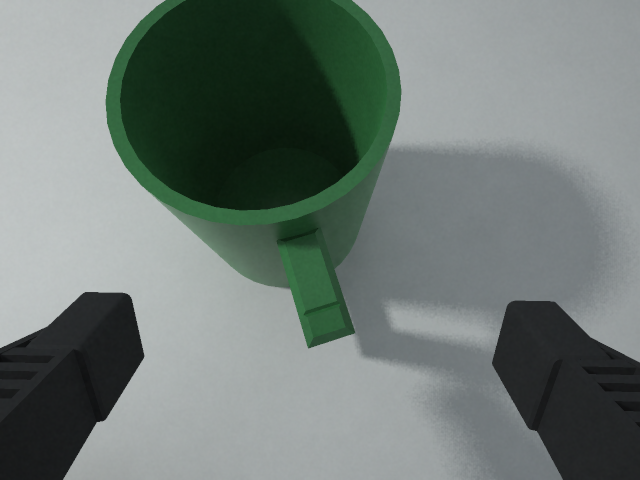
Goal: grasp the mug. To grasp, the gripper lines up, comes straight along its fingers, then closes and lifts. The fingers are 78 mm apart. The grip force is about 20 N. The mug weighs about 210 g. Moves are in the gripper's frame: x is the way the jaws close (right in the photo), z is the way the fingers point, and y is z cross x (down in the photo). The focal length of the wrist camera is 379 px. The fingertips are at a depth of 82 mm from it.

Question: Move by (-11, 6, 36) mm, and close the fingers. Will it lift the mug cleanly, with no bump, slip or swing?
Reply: Yes.

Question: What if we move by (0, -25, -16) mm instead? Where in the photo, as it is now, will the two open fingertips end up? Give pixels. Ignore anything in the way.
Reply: (62, 256) and (577, 266)

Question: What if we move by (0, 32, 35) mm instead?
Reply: (202, 340) and (434, 345)

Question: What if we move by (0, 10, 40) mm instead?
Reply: (199, 275) and (439, 280)

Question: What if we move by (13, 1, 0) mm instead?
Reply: (200, 331) and (558, 338)

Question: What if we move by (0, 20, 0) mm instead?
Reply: (154, 394) and (480, 400)

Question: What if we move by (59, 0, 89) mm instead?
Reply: (367, 201) and (548, 204)
